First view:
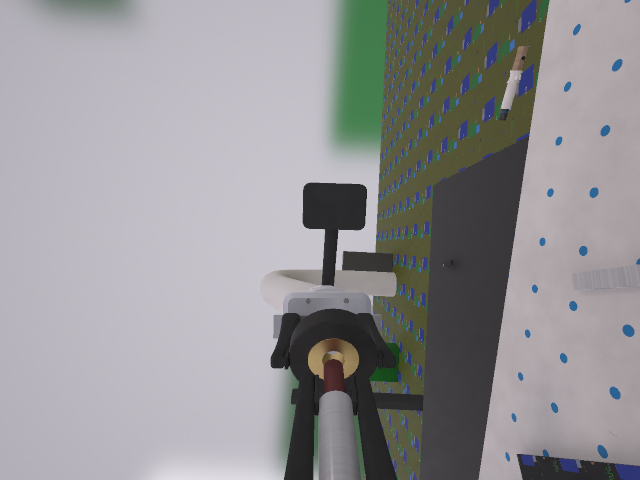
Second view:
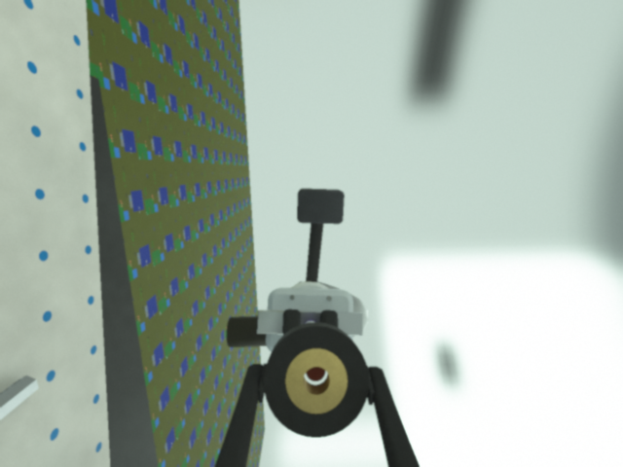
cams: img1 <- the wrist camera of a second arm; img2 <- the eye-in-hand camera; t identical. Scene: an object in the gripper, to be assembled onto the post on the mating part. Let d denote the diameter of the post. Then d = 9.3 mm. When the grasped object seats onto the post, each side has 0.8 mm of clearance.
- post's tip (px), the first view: (333, 367)
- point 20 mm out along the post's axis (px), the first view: (331, 340)
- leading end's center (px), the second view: (315, 371)
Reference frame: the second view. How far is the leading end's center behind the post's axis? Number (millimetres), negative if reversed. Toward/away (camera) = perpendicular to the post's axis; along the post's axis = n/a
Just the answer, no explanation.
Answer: -0.8
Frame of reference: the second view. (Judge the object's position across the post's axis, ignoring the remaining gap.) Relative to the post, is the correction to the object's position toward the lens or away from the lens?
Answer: Away from the lens
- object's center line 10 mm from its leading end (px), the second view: (316, 379)
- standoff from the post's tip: 3.6 mm
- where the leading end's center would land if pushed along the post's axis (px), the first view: (333, 365)
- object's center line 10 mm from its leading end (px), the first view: (332, 347)
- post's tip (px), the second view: (315, 370)
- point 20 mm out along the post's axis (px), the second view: (317, 386)
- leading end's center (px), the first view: (333, 360)
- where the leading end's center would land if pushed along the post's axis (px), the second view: (315, 369)
